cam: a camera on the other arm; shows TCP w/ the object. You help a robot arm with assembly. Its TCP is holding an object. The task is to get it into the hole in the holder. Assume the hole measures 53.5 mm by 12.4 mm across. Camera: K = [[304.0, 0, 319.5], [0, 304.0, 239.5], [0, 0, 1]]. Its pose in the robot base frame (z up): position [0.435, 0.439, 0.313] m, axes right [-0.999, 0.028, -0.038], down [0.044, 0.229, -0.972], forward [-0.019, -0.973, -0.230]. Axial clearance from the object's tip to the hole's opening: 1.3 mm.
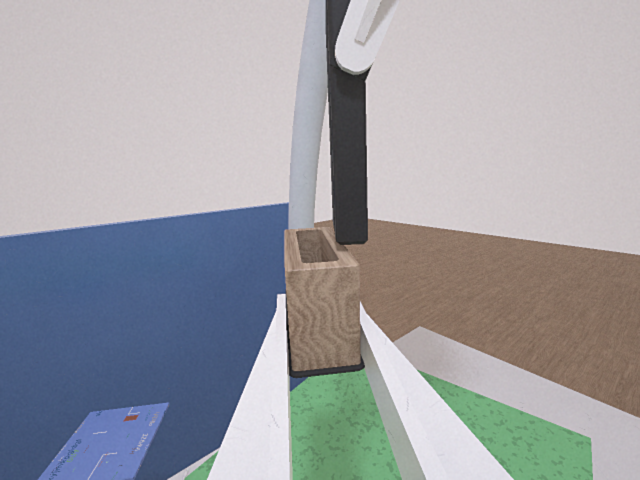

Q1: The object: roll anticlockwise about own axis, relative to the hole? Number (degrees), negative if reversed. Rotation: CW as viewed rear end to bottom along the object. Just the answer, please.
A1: -8
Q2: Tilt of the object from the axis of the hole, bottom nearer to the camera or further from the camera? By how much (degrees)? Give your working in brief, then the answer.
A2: Bottom at [347, 233]
50 mm back along its center line: [343, 111]
If it were straight, that would be at [344, 110]
The difference has a component of 1.1 px further from the camera
At about 0.47 px/mm, that's 1.1 / 0.47 = 2.3 mm
Its rear end leans asin(2.3 / 50) = 3° that way, so its bottom points nearer to the camera
=> nearer, 3°
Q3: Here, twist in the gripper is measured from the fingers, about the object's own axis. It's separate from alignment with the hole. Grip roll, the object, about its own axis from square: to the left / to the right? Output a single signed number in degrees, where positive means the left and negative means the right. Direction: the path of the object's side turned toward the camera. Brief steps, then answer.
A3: Across its bottom, its midline runs from [337, 233] to [357, 232]
Square in the fingers, that would run from [337, 233] to [357, 232]
So it's rolled about 0°
=> 0
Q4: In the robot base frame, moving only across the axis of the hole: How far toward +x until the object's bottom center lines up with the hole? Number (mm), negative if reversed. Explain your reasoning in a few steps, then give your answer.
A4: Move to the right ≈ -14.5 mm, along [-1.00, 0.06, 0.00]
Move further from the camera ≈ -9.7 mm, along [-0.06, -1.00, 0.00]
x: -14.5 × -1.0 + -9.7 × -0.06 = 15.1 mm
=> +15.1
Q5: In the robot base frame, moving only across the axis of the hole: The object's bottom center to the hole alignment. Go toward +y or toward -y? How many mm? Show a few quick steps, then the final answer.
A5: Move to the right ≈ -14.5 mm, along [-1.00, 0.06, 0.00]
Move further from the camera ≈ -9.7 mm, along [-0.06, -1.00, 0.00]
y: -14.5 × 0.06 + -9.7 × -1.0 = 8.8 mm
=> +y, 8.8 mm
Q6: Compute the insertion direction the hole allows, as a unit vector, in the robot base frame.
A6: [0.00, 0.00, -1.00]
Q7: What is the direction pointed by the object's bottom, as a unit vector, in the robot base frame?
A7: [-0.01, 0.05, -1.00]
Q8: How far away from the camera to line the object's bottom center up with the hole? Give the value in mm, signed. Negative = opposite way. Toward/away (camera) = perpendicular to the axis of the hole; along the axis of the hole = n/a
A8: -9.7
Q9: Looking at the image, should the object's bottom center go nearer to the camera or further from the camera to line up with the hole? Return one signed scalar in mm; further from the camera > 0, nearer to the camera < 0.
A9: -9.7
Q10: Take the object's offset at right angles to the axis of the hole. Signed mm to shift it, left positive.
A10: 14.5 mm
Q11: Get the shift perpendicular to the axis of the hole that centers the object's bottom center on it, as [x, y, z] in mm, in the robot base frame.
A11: [15.0, 8.9, -0.1]
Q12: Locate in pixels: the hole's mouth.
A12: [313, 242]
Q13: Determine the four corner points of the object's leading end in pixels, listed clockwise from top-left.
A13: [335, 225], [352, 225], [364, 244], [340, 245]
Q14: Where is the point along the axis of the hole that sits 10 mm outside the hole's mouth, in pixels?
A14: [312, 218]
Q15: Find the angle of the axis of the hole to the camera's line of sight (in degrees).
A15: 76°
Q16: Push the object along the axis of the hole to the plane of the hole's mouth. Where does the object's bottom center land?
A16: [347, 236]
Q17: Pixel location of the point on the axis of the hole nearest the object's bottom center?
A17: [313, 239]
